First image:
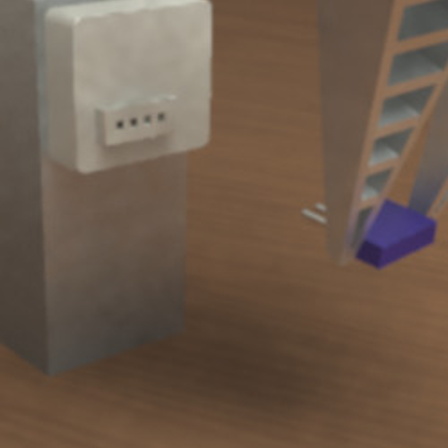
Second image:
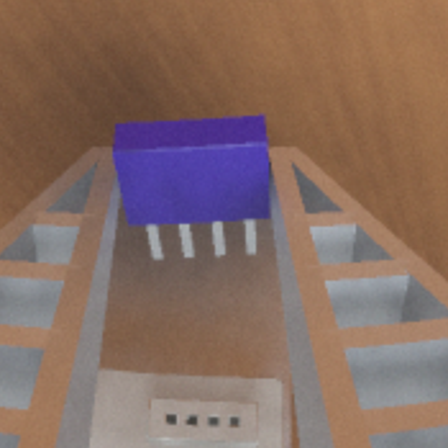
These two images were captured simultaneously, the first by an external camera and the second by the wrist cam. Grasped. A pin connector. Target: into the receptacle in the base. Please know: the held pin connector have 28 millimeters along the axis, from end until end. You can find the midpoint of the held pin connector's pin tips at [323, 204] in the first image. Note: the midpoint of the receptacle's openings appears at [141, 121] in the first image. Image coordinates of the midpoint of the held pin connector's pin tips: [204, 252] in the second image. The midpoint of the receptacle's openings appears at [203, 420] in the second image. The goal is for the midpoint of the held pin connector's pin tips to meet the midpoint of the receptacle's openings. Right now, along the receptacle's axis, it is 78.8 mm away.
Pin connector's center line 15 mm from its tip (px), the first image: [368, 226]
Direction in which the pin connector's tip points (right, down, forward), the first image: [-0.69, -0.39, 0.61]
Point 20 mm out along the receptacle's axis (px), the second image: [202, 393]
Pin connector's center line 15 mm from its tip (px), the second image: [197, 193]
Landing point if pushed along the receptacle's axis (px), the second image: [204, 410]
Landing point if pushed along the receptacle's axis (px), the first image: [140, 130]
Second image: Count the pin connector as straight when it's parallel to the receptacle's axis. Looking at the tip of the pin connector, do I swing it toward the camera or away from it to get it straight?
Away
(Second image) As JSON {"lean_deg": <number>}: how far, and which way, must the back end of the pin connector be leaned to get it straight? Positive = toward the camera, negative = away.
{"lean_deg": 5.6}
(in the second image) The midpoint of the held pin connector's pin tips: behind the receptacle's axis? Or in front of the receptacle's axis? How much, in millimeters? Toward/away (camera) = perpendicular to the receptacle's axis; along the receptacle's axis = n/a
3 mm behind
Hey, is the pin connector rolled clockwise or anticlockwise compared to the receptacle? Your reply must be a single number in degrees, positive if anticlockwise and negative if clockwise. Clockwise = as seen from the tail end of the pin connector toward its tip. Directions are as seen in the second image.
3.3
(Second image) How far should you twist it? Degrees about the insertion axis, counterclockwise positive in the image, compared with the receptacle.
-3.3
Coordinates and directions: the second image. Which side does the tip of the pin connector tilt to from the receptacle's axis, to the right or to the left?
Right
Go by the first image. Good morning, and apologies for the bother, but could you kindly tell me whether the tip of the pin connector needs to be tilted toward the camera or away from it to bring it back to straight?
Away
